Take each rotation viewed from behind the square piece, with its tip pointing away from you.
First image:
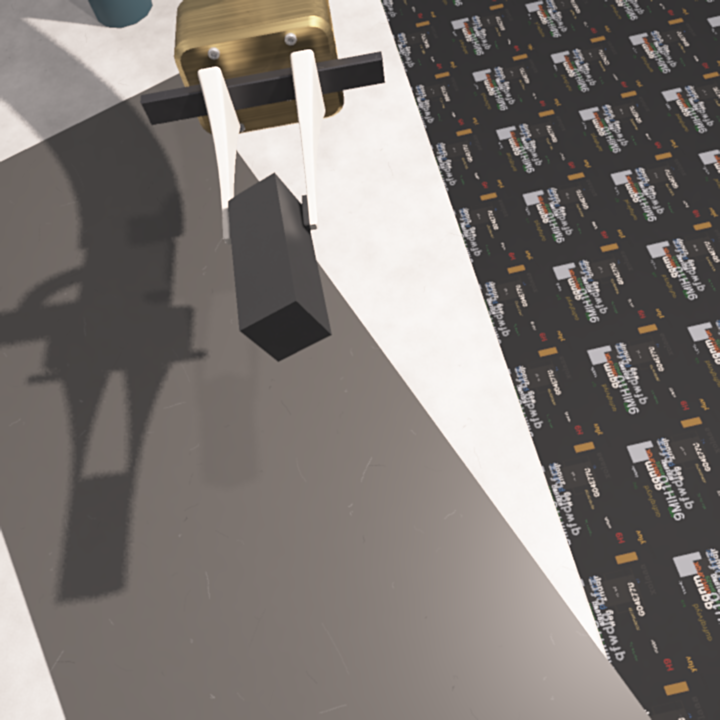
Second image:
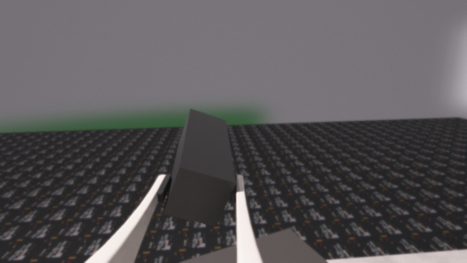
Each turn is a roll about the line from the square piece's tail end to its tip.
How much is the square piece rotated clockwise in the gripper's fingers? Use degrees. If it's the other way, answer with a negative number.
21
